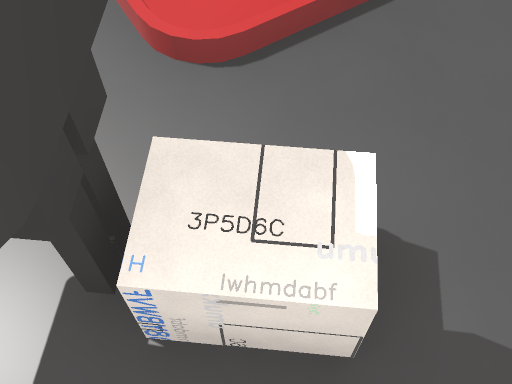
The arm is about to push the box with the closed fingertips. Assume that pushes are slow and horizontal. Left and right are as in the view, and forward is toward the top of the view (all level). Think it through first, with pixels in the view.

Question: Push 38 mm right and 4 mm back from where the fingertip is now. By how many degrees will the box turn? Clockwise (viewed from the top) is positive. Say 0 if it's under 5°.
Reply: Center of mass: (255, 250)
Path: (109, 258) to (205, 266)
The line of the push goes through the center of mass.
That leaves almost no lever to turn it.
Answer: 0
